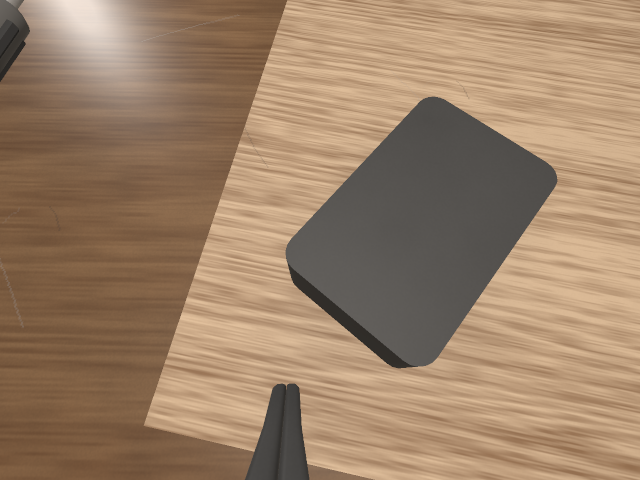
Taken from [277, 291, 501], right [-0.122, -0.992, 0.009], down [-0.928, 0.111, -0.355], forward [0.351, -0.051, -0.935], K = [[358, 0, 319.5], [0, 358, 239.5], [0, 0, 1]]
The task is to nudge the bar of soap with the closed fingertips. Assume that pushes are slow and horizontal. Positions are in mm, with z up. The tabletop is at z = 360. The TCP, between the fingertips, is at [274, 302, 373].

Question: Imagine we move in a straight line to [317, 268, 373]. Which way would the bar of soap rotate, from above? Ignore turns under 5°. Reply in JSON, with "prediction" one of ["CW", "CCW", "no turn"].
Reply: {"prediction": "CW"}

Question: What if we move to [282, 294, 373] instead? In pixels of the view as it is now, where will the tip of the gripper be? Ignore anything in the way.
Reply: [306, 361]
